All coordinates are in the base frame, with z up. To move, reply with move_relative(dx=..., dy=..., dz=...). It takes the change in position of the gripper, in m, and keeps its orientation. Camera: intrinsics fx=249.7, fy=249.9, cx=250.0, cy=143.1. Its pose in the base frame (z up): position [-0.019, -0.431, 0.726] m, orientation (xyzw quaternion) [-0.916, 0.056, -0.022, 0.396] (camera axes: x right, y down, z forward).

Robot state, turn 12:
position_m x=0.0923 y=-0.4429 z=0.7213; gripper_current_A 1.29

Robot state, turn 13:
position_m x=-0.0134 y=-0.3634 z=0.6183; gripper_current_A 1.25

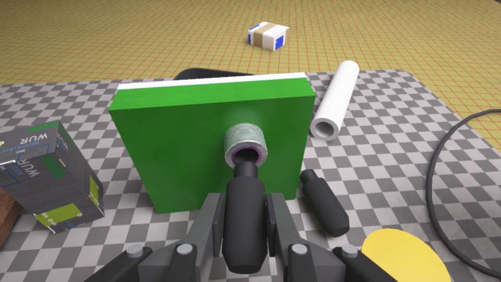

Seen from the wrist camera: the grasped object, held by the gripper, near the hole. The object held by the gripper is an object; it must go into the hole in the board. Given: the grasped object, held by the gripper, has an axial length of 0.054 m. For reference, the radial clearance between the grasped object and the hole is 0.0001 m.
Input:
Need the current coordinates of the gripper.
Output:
x=-0.0134 y=-0.3634 z=0.6183
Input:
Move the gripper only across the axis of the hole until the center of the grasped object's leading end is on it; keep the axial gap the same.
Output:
move_relative(dx=0.0004, dy=0.0000, dz=0.0065)
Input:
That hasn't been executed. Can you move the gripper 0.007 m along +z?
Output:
move_relative(dx=0.0000, dy=0.0000, dz=0.0070)
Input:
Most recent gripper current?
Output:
1.25 A
